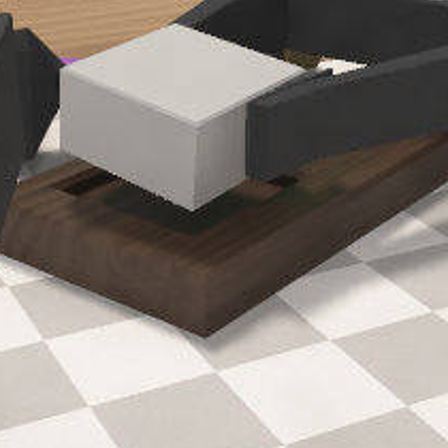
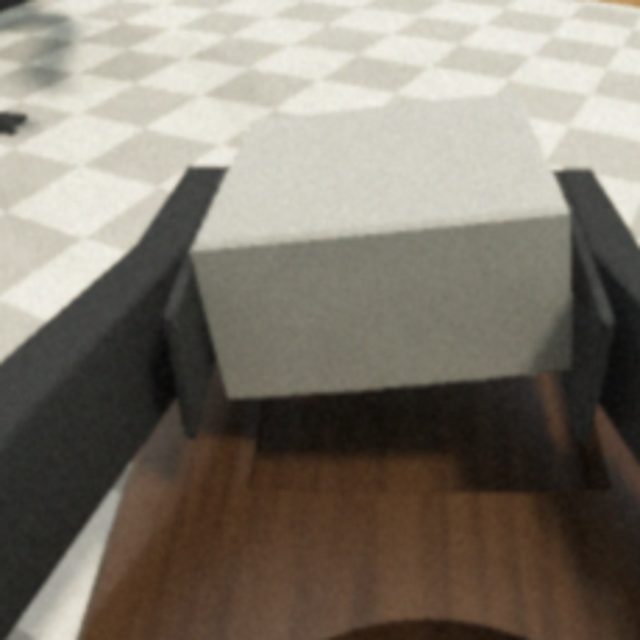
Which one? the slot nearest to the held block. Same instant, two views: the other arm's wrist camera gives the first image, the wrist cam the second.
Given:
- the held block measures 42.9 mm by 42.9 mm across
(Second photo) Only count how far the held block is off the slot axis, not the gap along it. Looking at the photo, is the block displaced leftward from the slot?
Yes
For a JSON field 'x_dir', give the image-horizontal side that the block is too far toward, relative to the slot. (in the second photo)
left
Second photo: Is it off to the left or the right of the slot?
left
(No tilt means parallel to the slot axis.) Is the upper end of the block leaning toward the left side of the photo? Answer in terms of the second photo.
Yes
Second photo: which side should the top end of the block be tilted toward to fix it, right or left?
right
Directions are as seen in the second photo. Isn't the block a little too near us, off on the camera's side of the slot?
No
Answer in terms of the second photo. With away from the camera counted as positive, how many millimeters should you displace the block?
-3.8 mm
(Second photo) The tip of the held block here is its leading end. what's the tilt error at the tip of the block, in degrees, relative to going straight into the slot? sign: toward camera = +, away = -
+3.6°
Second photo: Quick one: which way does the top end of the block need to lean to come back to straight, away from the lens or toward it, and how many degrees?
Toward the lens, 3.6°
